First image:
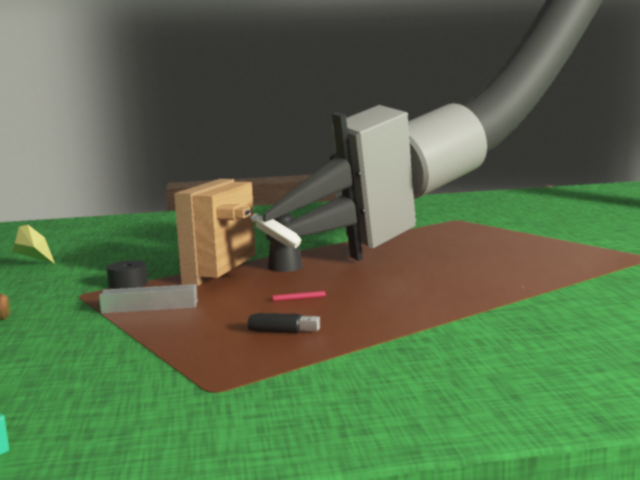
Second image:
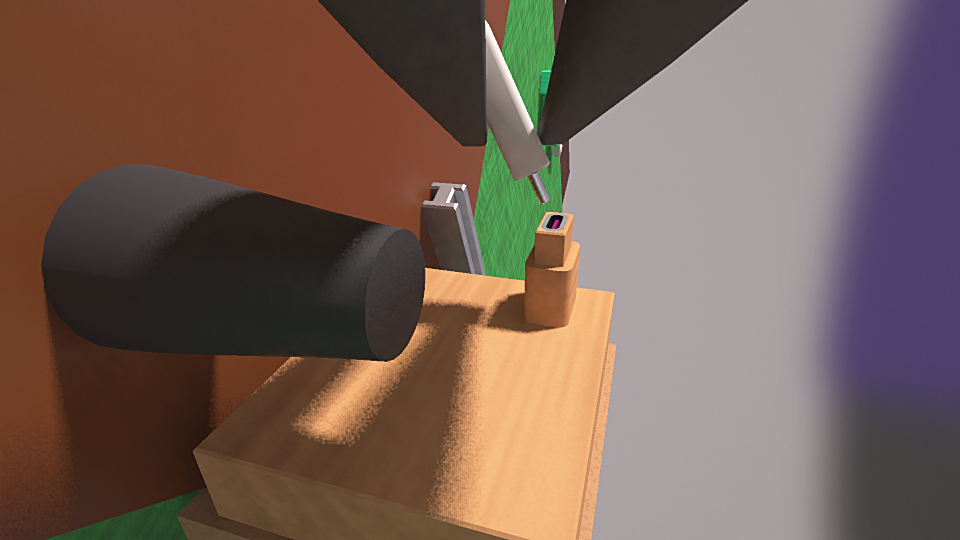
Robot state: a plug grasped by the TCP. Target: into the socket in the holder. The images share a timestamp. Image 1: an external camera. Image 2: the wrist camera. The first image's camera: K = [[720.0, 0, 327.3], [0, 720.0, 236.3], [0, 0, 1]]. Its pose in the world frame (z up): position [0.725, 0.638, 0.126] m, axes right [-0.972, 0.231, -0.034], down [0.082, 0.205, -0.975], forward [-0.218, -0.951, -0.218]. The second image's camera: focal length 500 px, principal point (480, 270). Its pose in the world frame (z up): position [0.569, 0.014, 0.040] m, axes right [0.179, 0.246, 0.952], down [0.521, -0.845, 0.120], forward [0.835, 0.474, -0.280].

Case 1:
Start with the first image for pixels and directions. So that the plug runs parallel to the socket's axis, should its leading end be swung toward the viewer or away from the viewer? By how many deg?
0°
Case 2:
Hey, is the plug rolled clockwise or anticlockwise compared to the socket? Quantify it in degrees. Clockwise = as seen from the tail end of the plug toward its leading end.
Anticlockwise, 17°
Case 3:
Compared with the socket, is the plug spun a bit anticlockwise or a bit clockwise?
anticlockwise
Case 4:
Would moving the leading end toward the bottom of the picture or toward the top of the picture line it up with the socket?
Up
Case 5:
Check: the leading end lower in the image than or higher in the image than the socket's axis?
Lower
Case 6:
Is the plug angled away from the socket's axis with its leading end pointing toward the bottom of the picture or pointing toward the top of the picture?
Up
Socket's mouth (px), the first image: (247, 212)
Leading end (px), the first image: (252, 215)
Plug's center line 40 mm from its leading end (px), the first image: (294, 241)
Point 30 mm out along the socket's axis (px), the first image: (282, 213)
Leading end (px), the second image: (544, 200)
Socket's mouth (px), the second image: (554, 221)
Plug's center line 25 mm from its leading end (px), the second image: (496, 95)
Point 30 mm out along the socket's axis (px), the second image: (561, 81)
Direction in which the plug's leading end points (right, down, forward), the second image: [0.44, 0.88, 0.20]
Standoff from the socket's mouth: 4.8 mm
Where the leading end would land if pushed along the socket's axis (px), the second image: (544, 220)
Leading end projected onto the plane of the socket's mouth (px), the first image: (247, 215)
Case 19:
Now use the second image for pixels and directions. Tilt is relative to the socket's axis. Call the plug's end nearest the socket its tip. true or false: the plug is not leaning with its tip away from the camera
true
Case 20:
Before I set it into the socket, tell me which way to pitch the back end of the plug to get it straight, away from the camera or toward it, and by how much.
Toward the camera by 11°
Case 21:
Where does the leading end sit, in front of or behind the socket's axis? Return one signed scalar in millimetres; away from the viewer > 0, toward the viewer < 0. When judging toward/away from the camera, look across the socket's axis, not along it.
0.5
